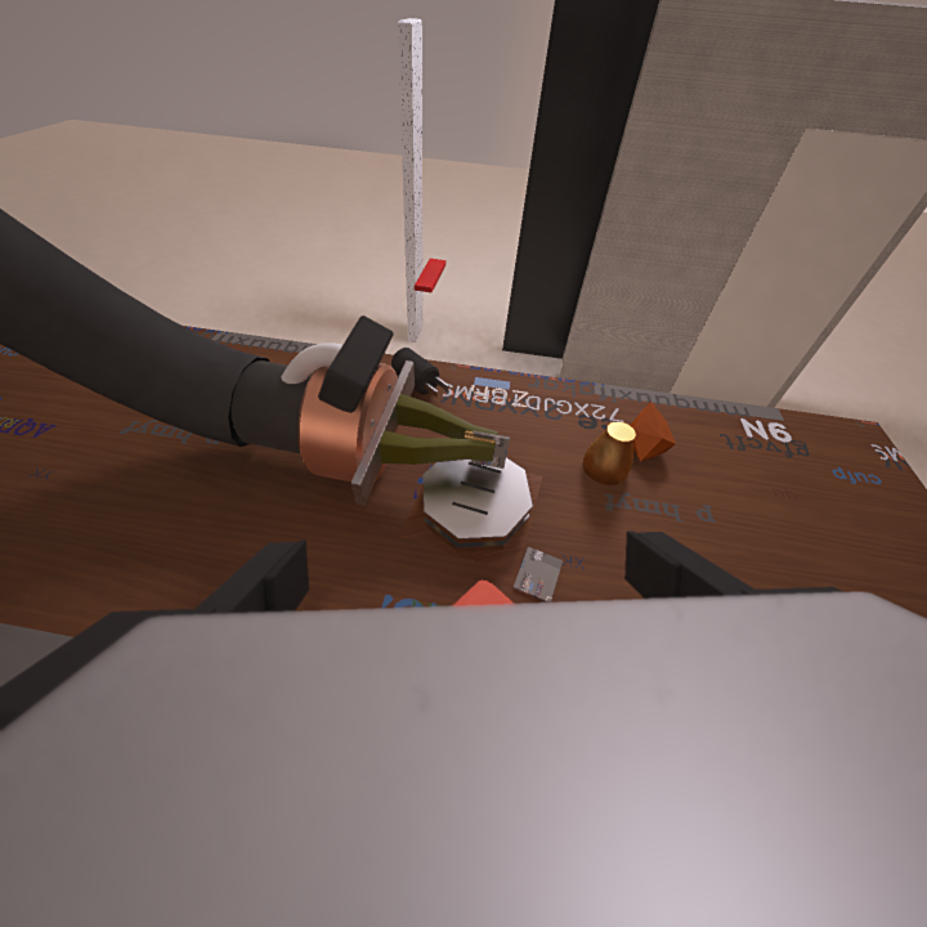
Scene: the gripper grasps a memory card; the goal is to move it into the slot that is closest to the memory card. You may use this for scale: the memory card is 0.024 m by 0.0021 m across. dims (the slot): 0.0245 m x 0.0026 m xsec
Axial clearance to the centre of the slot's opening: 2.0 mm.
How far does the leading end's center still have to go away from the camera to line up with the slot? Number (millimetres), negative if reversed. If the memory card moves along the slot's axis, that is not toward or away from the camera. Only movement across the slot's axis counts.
-0.9

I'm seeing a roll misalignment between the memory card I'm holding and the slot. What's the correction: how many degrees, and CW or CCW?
6° CW

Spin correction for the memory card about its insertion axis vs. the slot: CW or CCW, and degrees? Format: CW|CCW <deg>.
CW 6

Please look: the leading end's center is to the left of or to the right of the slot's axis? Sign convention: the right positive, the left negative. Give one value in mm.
1.6

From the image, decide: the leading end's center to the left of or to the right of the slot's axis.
Right
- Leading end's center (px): [487, 465]
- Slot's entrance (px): [484, 467]
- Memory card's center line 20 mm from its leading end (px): [489, 446]
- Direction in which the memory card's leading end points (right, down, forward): [-0.03, 0.62, 0.78]
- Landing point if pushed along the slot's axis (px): [487, 466]
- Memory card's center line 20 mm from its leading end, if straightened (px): [489, 446]
